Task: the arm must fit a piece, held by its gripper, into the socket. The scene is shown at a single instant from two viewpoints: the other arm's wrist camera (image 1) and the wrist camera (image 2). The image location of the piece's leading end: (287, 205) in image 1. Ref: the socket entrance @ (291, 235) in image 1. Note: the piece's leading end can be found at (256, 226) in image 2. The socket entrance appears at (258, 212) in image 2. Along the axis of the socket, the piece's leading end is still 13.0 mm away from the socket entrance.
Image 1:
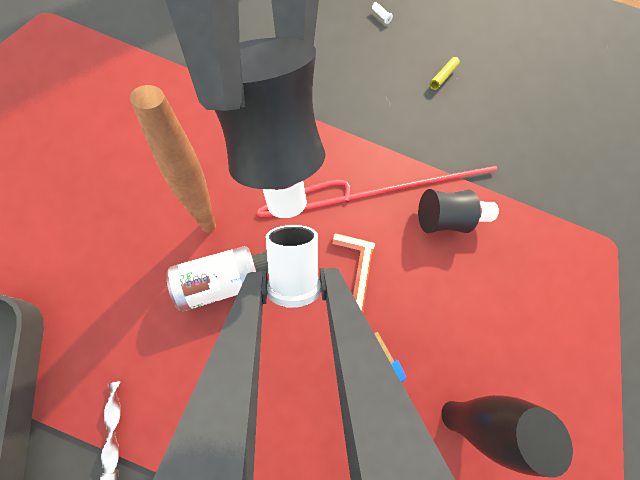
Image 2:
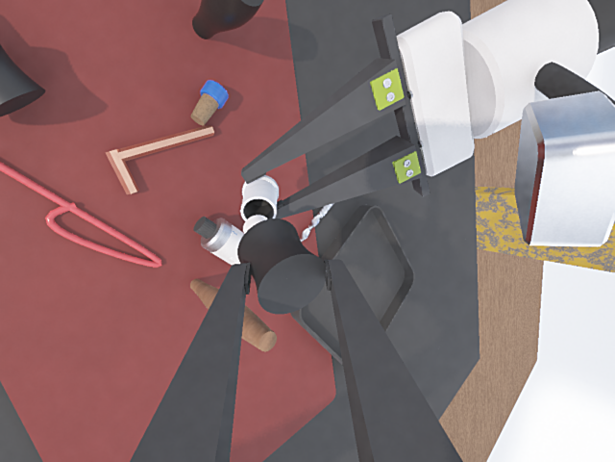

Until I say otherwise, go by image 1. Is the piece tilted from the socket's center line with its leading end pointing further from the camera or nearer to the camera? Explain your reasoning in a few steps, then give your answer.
If it were straight, the piece would be seen about 70° from end-on
It's seen about 49° from end-on
Its back end leans 70 - 49 = 21° nearer to the camera, so its leading end points further from the camera
So: Further
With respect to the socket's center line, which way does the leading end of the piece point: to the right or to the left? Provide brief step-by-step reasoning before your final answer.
Leading end at (287, 205)
50 mm back along its center line: (258, 76)
If it were straight, that would be at (281, 65)
The difference has a component of 21.1 px to the left
At about 3.22 px/mm, that's 21.1 / 3.22 = 6.6 mm
Its back end leans asin(6.6 / 50) = 8° that way, so its leading end points to the right
So: Right
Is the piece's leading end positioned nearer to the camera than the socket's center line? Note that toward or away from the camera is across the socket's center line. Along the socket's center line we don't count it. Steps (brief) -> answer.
Image 1: leading end at (287, 205), socket at (291, 235)
Image 2: leading end at (256, 226), socket at (258, 212)
Let g be the gap along the axis, d the offset away from image 1's camera, and s the offset to the right in image 1
s ≈ -1.2 mm
In image 1 it looks 12.4 mm out along the axis: 0.9 g + 0.44 d = 12.4
In image 2 it looks -0.7 mm across the axis (right is positive): -0.83 d - 0.56 s = -0.7
Solving: g = 13.0 mm, d = 1.7 mm
So: No
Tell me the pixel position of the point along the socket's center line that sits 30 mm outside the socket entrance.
(288, 164)
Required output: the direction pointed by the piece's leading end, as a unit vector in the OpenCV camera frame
[0.09, 0.67, 0.74]
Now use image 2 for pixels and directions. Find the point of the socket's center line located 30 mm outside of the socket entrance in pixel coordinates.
(255, 241)
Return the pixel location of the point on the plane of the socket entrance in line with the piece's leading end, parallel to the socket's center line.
(257, 214)
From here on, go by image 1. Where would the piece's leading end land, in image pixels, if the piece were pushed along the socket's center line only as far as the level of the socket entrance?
(288, 234)
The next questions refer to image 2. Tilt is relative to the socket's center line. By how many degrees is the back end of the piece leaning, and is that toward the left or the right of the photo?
21°, toward the right.
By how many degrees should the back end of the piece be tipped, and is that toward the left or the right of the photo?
21°, toward the left.
